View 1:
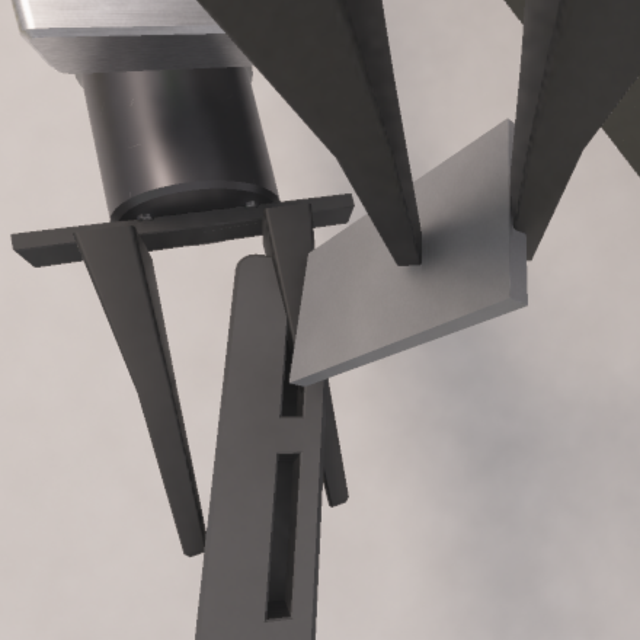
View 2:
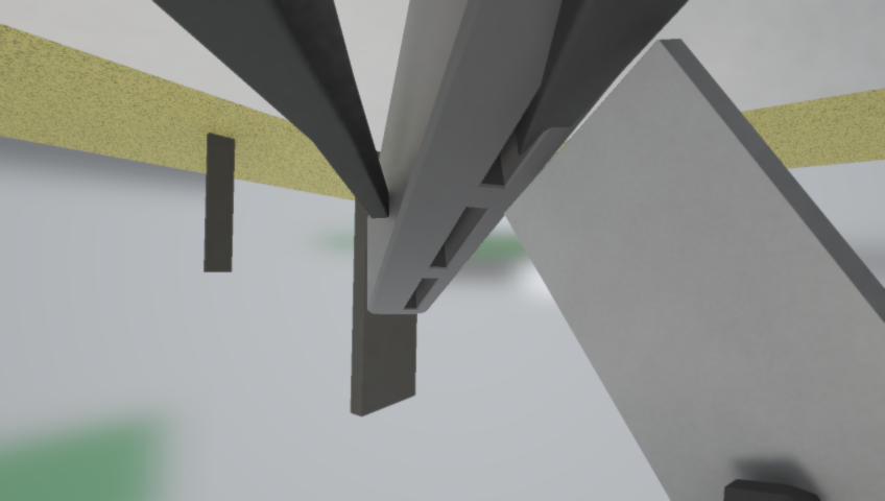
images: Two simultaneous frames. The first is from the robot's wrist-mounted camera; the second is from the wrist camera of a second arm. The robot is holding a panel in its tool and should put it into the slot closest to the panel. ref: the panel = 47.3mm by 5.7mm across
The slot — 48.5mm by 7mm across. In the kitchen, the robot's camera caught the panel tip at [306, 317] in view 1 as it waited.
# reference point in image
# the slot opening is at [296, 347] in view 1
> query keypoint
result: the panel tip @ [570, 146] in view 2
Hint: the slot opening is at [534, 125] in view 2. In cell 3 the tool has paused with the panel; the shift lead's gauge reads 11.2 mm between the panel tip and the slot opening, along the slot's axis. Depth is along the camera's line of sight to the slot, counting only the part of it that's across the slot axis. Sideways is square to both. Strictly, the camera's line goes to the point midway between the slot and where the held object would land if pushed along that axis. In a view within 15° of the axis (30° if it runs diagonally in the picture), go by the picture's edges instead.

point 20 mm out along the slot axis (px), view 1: [301, 331]
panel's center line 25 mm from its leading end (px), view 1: [346, 296]
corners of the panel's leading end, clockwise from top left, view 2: [657, 38], [680, 37], [521, 207], [503, 213]
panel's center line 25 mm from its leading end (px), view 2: [643, 257]
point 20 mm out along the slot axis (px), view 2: [549, 205]
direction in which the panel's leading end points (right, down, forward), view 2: [-0.45, -0.86, 0.24]
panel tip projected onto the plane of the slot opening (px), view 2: [560, 101]
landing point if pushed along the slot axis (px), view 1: [304, 327]
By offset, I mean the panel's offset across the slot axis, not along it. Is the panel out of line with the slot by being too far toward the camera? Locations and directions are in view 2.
Yes
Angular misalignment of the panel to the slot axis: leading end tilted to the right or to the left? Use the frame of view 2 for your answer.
left
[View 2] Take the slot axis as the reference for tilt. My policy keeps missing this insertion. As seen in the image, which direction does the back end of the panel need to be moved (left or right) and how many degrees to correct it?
Left, 19 degrees
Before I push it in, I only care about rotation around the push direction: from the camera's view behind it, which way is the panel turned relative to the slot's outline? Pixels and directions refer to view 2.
Clockwise
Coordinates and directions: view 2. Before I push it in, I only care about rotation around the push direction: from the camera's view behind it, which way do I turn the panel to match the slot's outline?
Counterclockwise
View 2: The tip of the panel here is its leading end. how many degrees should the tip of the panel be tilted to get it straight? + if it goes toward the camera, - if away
-14°
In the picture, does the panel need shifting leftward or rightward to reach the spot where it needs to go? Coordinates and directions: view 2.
It needs shifting leftward.
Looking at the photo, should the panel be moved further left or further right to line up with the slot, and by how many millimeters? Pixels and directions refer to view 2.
Further left, 6.1 mm
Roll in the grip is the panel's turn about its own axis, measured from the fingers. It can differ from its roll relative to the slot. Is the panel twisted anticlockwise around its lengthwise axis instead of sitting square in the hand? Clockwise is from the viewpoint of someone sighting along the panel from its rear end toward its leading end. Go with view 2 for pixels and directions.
no
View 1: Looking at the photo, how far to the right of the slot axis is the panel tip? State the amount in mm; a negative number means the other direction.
0.5
